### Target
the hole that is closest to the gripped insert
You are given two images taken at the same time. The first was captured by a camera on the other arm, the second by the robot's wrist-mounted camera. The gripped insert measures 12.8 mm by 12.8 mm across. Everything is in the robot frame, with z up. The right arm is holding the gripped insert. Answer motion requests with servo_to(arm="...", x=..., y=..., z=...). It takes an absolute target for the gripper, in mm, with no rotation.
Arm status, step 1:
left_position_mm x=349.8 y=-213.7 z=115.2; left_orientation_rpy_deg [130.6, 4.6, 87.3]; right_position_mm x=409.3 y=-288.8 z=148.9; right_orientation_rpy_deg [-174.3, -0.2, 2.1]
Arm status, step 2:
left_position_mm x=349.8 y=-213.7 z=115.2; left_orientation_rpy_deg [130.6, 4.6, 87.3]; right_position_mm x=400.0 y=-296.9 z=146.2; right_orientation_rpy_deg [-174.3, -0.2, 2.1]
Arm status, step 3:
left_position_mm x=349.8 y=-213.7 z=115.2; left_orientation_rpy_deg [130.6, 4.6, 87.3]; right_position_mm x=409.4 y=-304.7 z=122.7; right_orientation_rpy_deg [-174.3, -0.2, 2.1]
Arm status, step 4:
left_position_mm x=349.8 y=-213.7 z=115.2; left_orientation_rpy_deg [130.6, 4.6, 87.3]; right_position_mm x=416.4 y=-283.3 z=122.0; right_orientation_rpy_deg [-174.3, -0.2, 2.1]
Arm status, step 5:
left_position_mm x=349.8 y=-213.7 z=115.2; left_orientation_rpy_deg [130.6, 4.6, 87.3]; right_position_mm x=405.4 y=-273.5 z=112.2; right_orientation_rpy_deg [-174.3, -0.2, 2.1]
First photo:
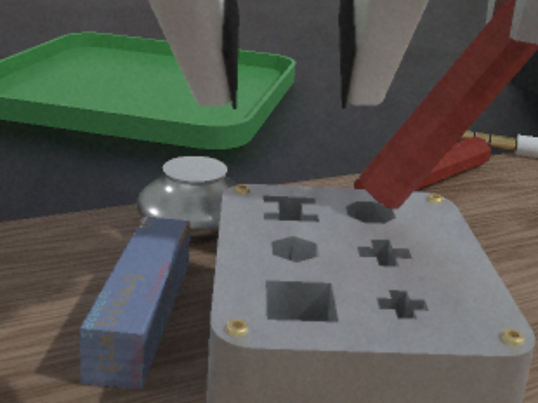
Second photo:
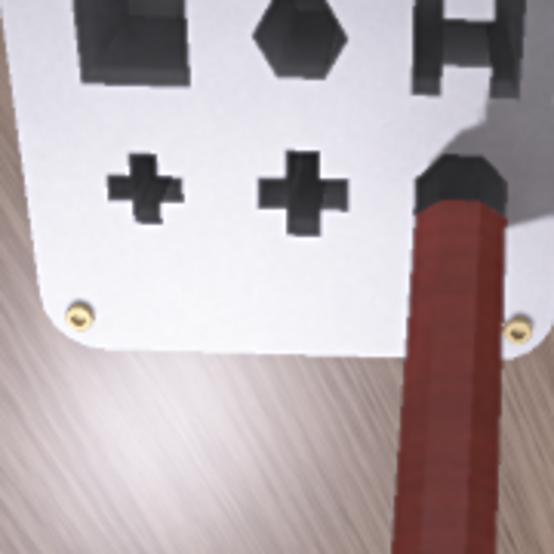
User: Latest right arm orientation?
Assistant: [-174.3, -0.2, 2.1]

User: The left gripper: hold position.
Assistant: servo_to(arm="left", x=349.8, y=-213.7, z=115.2)
